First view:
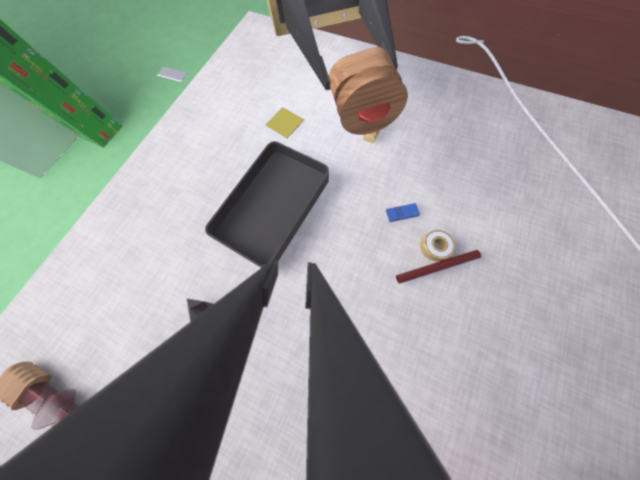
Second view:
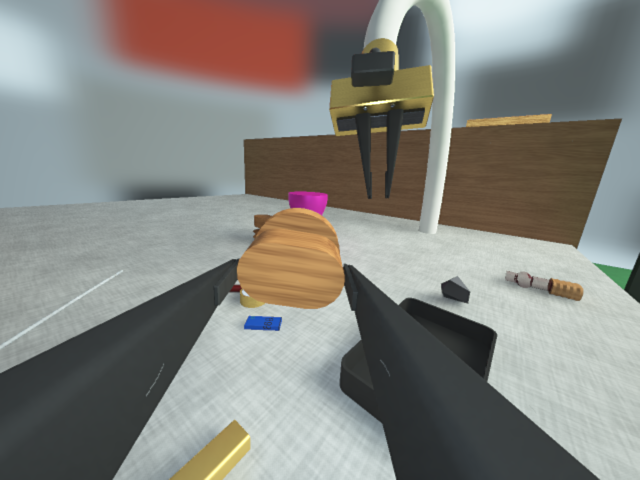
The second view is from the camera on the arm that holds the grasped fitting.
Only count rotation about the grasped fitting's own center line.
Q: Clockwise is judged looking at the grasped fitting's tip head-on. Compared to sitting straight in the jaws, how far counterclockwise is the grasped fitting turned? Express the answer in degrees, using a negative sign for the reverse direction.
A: 6
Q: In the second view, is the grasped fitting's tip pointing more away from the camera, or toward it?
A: Away
